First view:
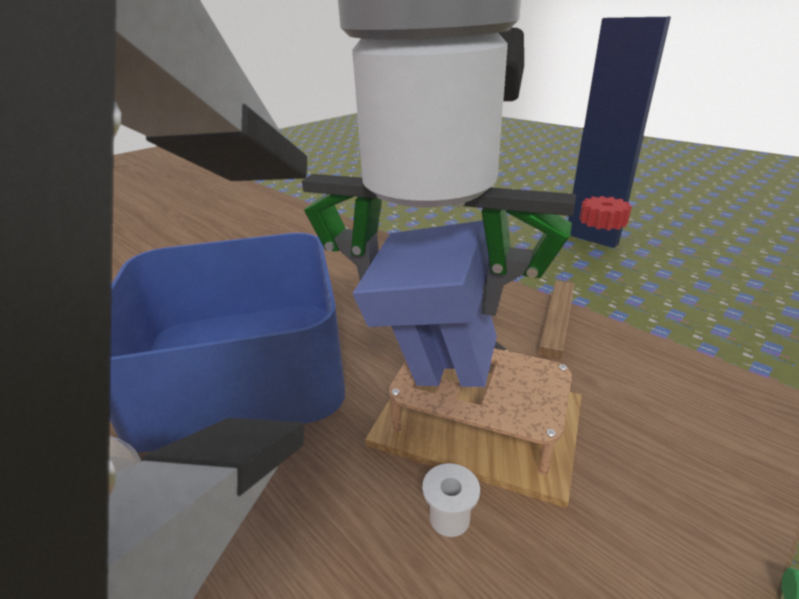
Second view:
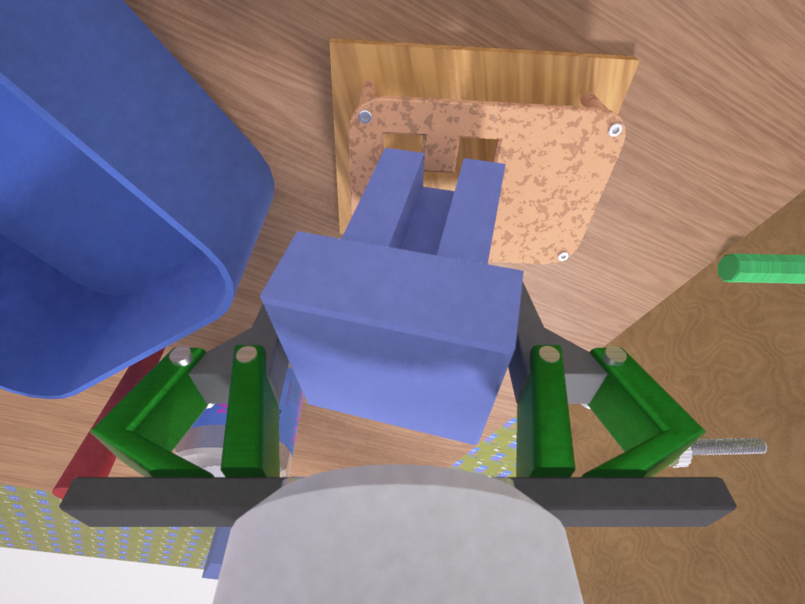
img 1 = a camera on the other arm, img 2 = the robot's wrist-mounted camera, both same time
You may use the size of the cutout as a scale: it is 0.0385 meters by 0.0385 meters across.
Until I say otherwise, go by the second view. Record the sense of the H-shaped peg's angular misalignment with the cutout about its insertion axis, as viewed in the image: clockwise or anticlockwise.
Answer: anticlockwise
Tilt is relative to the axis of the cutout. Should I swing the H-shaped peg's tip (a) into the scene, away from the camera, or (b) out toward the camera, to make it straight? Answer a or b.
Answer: a
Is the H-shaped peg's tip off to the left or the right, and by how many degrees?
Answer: The right, 15.9°
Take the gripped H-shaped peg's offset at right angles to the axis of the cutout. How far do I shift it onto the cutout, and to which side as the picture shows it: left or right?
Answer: 1.3 mm to the left
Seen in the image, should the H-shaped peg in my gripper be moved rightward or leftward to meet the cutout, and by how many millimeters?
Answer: Leftward, 1.3 mm
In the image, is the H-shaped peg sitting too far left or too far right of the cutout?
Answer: Right
